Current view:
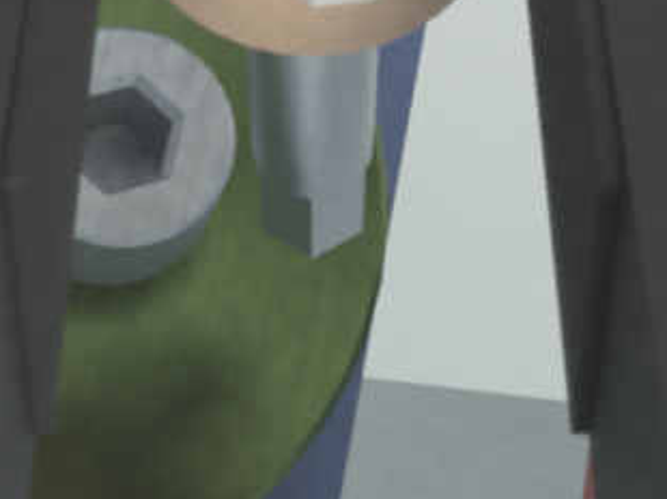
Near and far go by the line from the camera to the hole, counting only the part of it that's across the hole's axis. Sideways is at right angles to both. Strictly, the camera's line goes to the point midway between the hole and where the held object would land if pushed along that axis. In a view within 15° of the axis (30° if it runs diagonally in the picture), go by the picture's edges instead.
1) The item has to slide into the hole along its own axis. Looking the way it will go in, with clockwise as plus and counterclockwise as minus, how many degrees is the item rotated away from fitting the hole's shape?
-10.4°

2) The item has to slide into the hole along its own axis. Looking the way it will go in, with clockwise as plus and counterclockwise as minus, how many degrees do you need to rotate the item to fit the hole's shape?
+10.4°

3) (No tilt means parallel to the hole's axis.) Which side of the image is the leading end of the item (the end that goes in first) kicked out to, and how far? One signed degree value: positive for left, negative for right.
-11.6°

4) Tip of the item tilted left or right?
Right

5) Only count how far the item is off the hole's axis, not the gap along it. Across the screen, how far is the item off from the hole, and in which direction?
13.9 mm to the right

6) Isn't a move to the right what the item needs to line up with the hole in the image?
No

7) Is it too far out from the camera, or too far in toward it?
Too far in toward the camera, 4.3 mm.

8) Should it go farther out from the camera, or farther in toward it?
Farther out from the camera, 4.3 mm.
